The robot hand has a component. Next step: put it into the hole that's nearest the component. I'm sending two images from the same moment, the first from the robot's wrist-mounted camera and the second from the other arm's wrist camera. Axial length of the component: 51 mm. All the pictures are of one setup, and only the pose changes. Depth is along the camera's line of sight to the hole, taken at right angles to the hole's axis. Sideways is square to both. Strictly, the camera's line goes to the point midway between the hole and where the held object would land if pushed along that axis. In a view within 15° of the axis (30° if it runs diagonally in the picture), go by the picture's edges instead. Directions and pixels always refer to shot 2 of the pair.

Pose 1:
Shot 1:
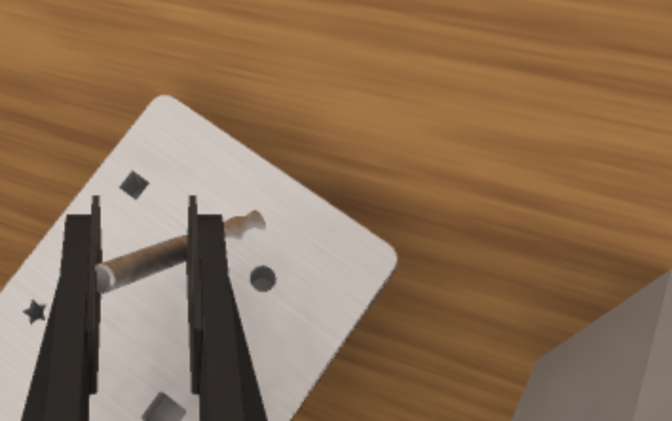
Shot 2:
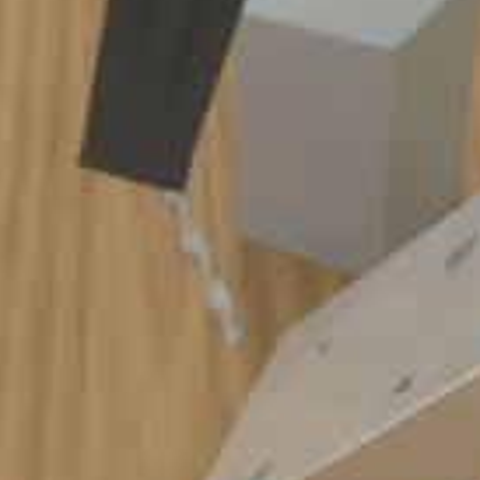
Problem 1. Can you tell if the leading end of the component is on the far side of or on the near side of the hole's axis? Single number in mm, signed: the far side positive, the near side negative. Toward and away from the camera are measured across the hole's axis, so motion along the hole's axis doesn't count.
0.2

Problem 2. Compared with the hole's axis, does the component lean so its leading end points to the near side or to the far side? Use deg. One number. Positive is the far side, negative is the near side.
27

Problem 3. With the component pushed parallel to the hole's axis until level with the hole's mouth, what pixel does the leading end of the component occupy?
(286, 386)

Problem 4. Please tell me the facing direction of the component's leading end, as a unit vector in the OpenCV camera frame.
[0.34, 0.64, 0.69]

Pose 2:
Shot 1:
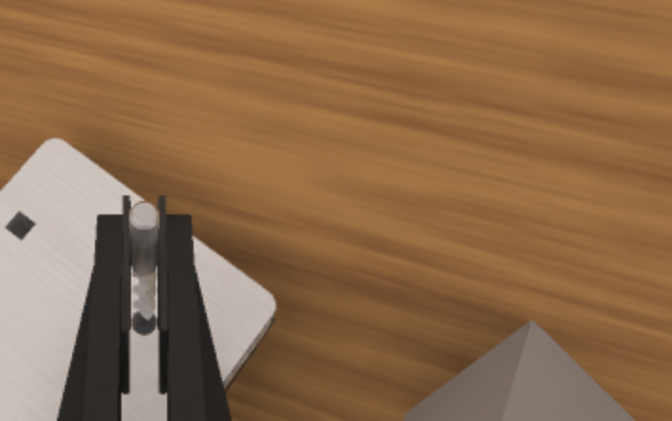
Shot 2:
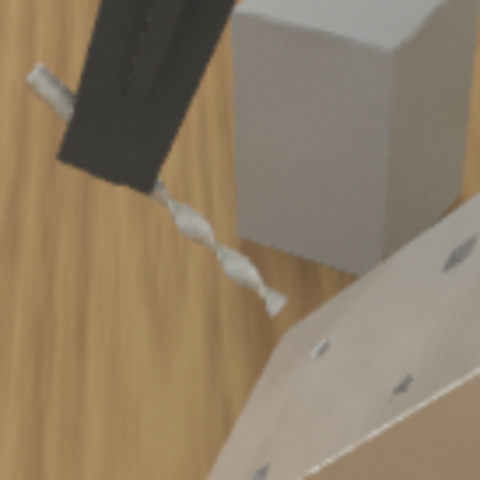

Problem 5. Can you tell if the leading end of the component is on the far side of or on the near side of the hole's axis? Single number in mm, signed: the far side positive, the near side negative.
0.0

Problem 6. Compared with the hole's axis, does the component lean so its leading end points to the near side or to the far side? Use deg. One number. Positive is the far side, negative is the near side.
0

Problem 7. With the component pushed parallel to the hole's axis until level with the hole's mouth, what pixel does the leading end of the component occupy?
(322, 348)

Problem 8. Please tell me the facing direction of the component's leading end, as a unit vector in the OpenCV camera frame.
[0.72, 0.63, 0.27]

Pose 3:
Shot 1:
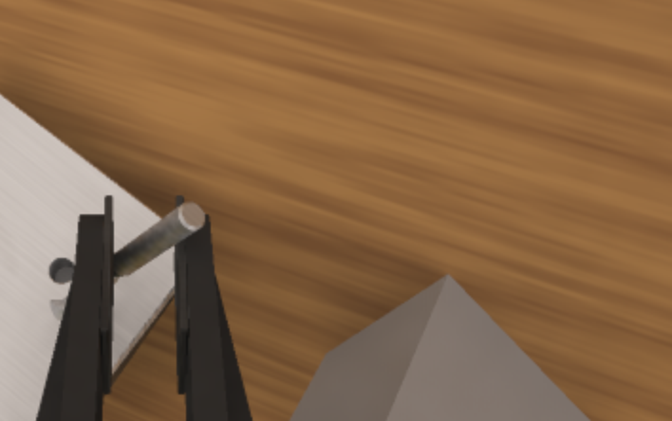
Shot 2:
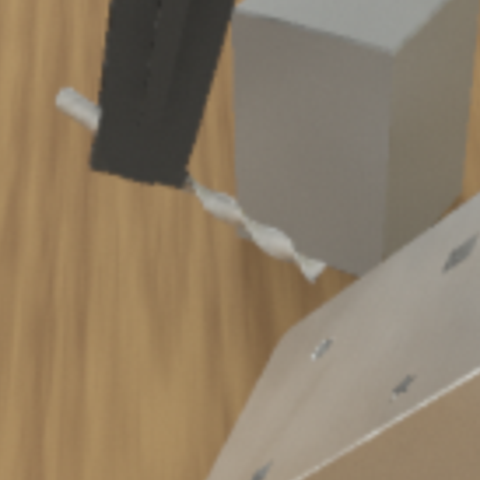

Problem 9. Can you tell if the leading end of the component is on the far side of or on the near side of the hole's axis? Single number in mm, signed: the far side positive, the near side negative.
-0.3

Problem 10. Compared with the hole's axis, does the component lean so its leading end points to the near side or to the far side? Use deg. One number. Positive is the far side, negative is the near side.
-25

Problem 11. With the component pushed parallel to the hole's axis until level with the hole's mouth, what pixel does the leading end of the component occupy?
(358, 311)

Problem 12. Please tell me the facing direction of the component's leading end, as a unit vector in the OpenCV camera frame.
[0.79, 0.58, -0.18]

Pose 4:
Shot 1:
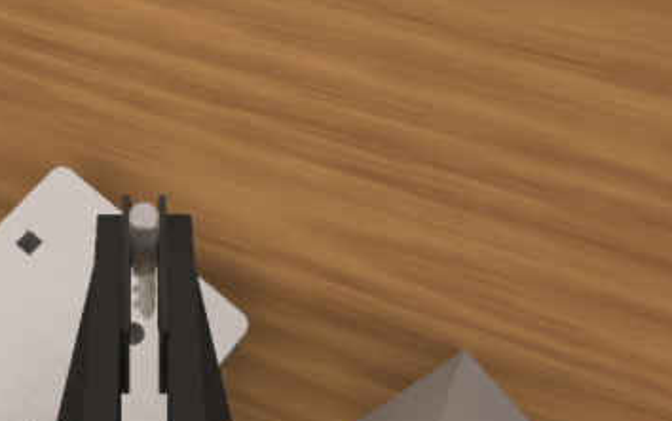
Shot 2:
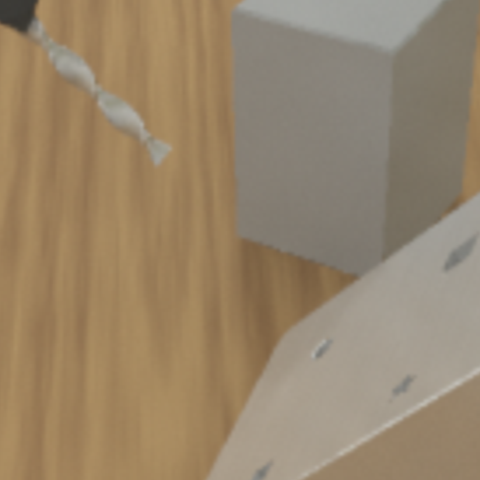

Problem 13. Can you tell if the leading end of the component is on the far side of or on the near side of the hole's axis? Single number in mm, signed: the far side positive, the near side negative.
-0.1

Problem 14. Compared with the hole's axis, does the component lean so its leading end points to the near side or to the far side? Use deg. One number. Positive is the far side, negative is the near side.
4

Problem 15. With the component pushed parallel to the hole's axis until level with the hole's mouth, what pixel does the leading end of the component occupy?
(342, 327)

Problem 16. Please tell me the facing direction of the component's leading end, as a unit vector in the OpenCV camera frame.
[0.71, 0.62, 0.33]
